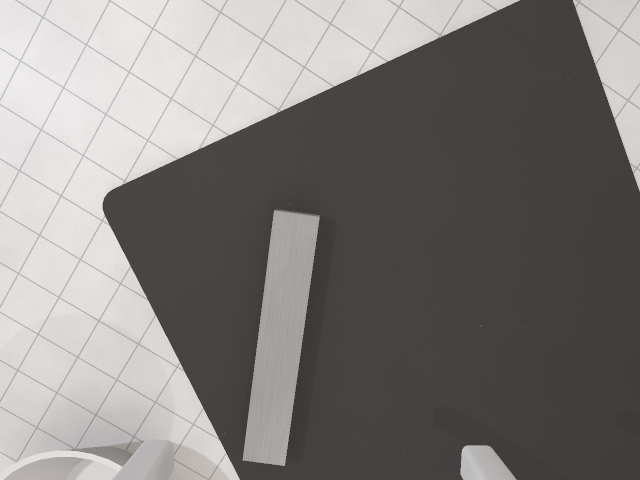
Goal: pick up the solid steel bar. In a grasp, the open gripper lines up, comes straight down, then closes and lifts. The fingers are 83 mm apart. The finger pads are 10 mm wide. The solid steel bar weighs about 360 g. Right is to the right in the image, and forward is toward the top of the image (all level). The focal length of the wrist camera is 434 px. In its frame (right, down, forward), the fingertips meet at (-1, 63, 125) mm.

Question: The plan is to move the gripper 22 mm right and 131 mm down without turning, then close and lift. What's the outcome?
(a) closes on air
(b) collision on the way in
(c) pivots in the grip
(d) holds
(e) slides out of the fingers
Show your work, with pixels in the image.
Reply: Open fingertips: (287, 317) and (428, 319)
Their height above the table: 3 mm
Way in: a finger hits the solid steel bar at (283, 313).
Answer: b

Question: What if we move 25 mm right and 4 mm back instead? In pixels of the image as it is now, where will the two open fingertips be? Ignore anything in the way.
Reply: (261, 468) and (548, 473)
